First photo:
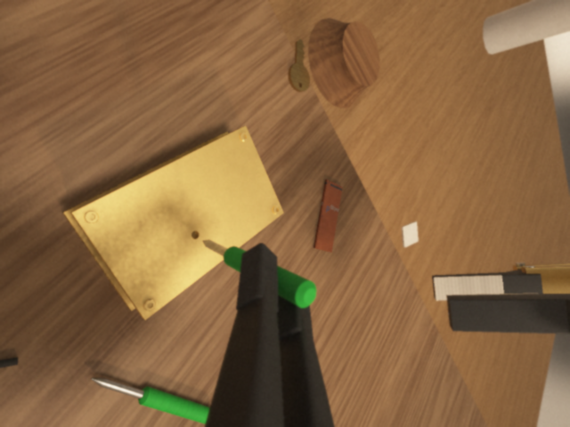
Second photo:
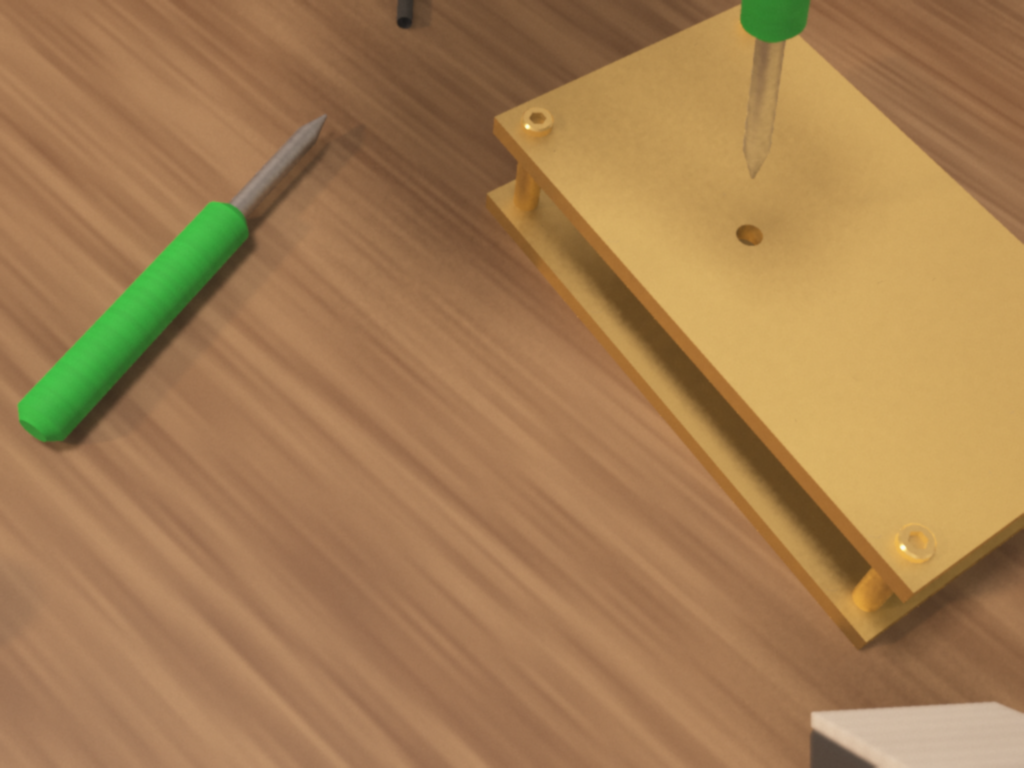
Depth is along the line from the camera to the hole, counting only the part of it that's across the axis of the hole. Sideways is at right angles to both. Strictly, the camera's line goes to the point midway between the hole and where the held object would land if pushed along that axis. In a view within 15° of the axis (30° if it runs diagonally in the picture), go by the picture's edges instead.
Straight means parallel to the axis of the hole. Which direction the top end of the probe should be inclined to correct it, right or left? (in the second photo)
It should be inclined to the right.
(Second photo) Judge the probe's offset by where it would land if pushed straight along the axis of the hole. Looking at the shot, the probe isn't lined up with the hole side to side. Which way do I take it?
Right
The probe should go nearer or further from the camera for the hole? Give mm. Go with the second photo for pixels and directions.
Nearer, 1 mm.
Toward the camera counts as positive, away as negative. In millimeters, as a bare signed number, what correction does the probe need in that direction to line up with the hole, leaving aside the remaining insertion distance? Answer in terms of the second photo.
1
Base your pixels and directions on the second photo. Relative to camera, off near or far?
Far
